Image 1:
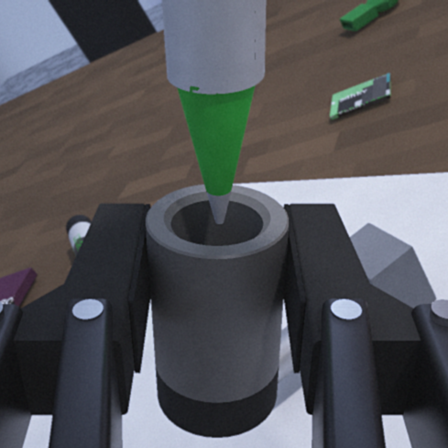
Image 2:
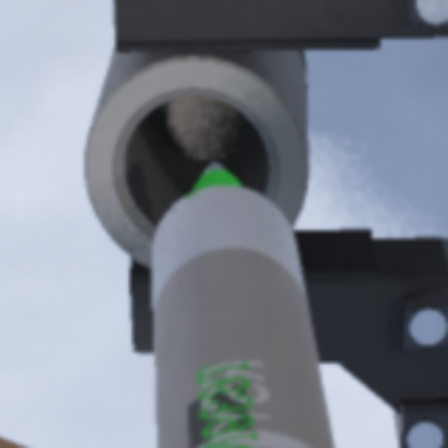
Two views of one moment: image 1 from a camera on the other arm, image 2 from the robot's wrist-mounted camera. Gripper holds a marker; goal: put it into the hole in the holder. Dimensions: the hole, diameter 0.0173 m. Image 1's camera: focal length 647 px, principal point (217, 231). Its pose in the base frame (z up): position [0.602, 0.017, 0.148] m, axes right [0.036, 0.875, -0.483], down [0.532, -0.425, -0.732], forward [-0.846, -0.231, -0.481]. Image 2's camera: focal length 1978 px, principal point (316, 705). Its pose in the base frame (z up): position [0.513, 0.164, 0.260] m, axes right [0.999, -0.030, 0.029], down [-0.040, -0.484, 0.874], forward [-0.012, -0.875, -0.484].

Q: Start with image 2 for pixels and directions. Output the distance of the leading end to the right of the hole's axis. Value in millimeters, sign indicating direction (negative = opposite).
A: +2.1
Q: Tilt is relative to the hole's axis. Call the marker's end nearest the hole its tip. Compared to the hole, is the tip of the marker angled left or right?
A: Left.
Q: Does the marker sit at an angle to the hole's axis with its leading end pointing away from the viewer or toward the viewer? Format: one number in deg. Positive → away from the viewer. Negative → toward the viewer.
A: -1
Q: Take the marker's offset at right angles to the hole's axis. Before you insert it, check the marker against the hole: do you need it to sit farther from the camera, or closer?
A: Farther
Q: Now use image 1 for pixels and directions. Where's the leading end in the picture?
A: (219, 221)
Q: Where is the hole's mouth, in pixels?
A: (217, 216)
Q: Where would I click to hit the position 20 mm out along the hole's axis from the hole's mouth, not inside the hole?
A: (217, 115)
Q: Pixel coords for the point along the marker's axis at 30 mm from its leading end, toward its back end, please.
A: (215, 64)
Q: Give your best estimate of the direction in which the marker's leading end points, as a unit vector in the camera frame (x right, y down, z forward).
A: [0.02, 0.81, 0.59]
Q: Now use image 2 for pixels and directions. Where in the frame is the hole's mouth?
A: (196, 172)
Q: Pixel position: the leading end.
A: (215, 168)
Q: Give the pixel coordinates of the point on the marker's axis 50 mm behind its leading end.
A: (233, 336)
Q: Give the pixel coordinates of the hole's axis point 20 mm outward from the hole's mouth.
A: (189, 228)
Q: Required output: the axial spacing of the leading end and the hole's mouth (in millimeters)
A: 0.2 mm
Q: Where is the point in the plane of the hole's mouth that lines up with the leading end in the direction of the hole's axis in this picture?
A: (215, 168)
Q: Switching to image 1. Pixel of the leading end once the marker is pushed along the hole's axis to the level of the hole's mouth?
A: (219, 222)
